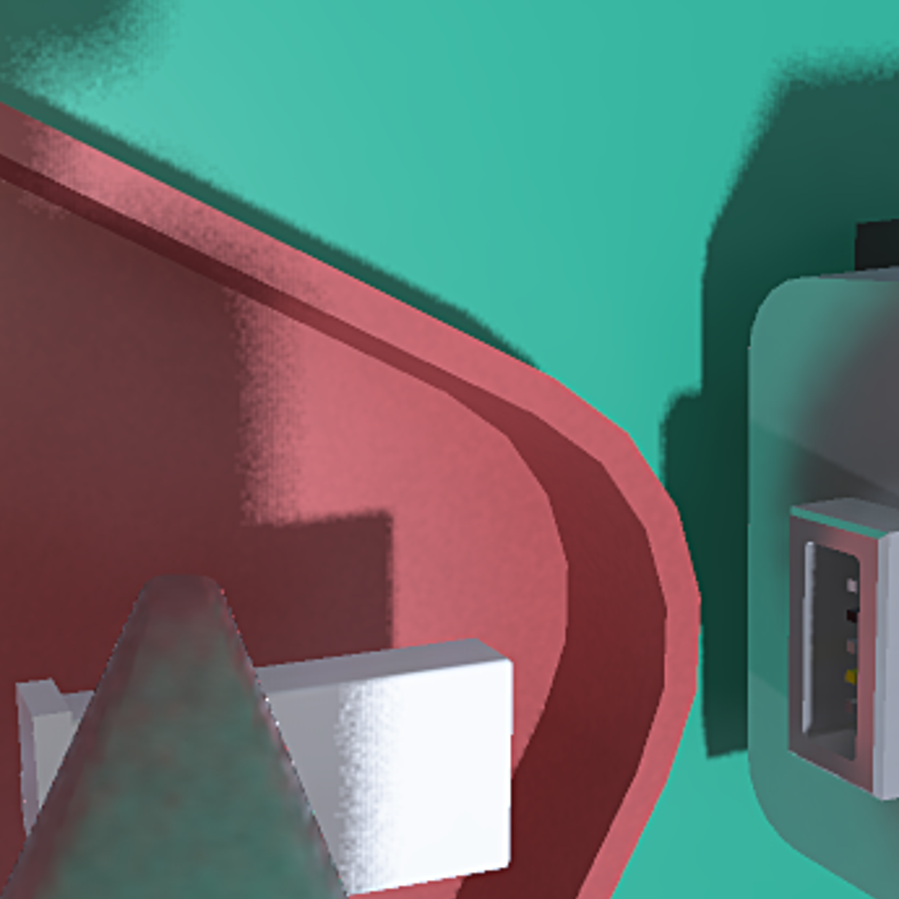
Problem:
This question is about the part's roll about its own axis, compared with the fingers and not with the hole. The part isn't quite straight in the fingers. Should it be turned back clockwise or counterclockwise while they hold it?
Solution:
It should be turned back clockwise, 11 degrees.
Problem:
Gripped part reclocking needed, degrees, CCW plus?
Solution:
-11°
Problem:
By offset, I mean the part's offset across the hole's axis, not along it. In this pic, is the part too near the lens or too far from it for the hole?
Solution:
Too far
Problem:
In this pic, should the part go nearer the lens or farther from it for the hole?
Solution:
Nearer
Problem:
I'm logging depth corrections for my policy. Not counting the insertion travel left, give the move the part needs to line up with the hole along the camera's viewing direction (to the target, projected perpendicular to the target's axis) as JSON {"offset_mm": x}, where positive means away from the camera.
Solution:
{"offset_mm": -1}
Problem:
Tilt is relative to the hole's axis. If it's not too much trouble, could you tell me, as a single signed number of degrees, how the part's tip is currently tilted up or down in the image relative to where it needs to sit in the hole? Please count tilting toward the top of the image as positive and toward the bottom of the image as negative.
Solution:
-2°
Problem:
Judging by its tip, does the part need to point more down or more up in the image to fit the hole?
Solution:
up
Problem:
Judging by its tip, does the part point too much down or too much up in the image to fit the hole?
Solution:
down
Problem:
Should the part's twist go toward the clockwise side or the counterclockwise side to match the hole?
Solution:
counterclockwise
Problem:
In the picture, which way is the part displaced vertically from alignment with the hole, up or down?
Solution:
Down
